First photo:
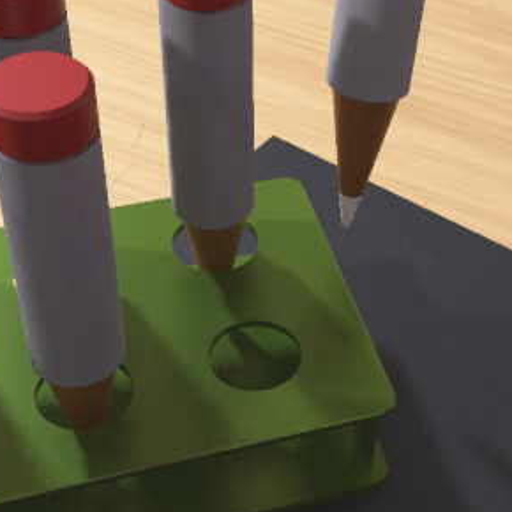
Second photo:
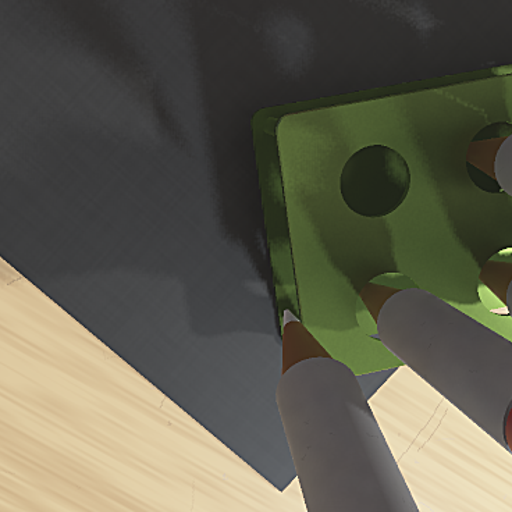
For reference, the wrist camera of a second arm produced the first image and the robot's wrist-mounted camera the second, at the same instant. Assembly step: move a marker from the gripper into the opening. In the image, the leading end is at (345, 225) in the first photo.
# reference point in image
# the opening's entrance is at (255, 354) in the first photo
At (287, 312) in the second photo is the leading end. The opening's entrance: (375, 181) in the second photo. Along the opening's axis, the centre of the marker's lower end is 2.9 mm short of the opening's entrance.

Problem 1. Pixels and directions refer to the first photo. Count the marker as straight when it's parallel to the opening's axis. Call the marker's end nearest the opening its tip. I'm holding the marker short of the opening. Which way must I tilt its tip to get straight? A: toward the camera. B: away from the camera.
B
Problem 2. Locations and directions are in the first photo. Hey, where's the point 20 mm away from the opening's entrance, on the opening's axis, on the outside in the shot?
(254, 289)
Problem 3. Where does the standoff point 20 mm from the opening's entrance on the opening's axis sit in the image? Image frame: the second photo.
(409, 193)
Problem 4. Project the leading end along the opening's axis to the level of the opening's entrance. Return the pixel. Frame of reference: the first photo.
(345, 234)
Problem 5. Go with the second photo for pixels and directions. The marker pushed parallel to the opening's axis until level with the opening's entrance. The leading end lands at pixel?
(283, 309)
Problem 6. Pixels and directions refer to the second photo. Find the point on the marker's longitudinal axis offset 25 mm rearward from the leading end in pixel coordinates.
(306, 363)
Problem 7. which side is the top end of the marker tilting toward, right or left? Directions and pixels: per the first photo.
right
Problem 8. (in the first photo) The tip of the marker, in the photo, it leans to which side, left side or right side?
left
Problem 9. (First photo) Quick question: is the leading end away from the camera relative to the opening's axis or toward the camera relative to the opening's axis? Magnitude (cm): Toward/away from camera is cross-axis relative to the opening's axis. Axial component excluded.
away, 3.8 cm
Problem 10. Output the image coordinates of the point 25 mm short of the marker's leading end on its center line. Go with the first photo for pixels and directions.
(360, 131)
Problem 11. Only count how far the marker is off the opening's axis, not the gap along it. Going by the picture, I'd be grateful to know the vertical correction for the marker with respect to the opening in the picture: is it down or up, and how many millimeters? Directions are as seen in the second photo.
Up, 35 mm
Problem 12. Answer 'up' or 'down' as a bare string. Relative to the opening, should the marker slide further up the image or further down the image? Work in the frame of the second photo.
up
